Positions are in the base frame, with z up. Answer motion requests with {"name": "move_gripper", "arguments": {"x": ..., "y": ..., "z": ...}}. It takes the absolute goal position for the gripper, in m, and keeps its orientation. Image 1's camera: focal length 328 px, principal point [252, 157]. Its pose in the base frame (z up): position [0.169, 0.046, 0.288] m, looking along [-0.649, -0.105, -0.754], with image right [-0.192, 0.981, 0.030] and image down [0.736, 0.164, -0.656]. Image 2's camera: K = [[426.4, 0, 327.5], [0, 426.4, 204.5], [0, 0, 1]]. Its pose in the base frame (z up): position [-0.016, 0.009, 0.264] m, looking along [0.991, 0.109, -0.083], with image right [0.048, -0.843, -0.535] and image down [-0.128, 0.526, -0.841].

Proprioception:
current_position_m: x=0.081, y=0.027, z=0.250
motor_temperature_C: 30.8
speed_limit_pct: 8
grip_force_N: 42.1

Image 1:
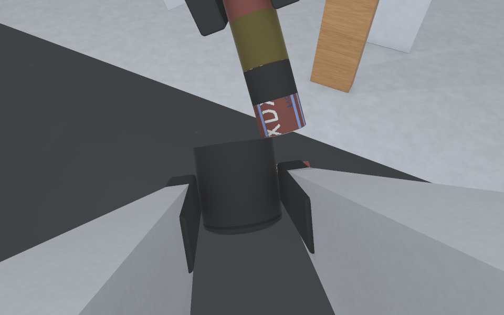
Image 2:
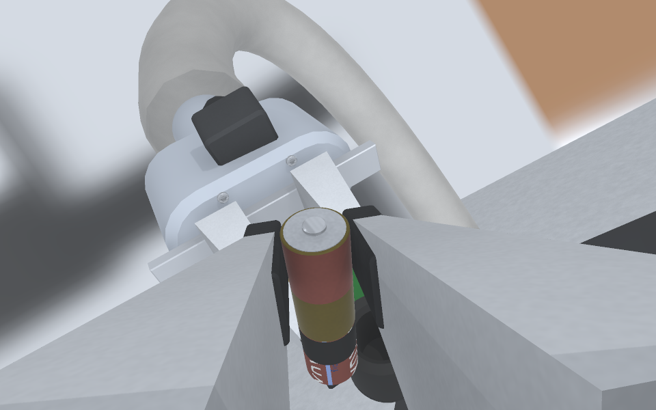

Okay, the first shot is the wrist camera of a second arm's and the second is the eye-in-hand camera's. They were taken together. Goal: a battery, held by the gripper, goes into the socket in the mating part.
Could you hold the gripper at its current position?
{"name": "move_gripper", "arguments": {"x": 0.081, "y": 0.027, "z": 0.250}}
